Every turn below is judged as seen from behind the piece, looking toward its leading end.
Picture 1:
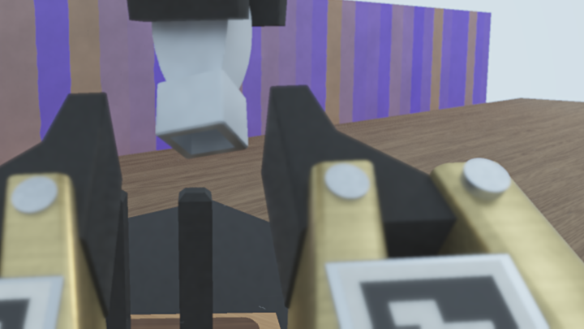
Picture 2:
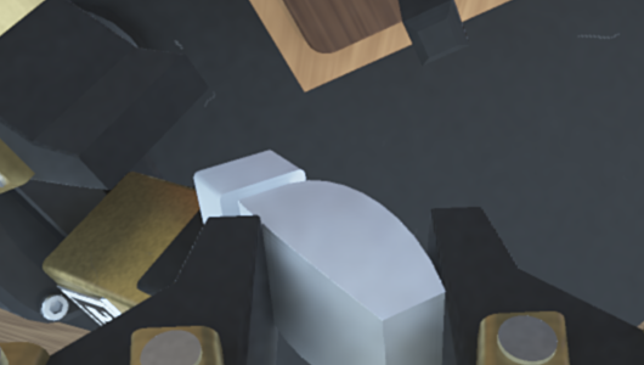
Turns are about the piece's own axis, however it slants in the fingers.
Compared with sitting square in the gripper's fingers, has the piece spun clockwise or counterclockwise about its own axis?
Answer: counterclockwise
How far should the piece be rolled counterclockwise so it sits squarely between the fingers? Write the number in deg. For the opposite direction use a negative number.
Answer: -4.0
